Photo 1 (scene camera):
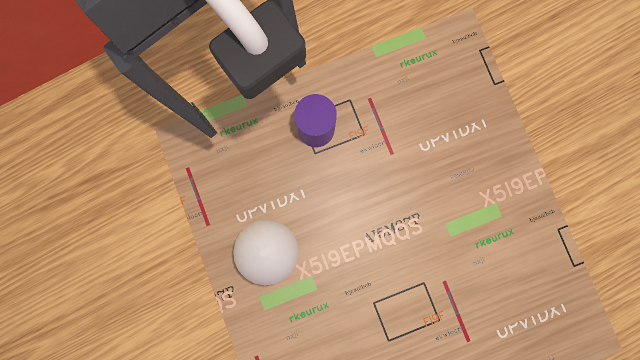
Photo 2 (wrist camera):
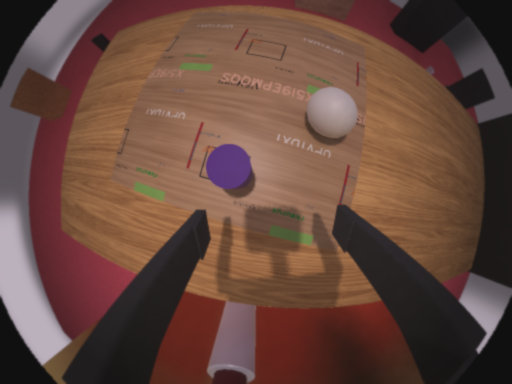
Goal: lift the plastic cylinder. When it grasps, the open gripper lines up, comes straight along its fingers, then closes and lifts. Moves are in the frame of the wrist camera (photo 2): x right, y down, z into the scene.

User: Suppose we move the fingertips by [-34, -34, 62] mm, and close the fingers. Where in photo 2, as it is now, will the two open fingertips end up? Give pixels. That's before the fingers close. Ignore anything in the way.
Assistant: [193, 180] and [275, 177]

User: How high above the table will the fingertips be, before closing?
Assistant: 28 mm

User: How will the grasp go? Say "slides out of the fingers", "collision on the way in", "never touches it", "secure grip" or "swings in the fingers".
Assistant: secure grip
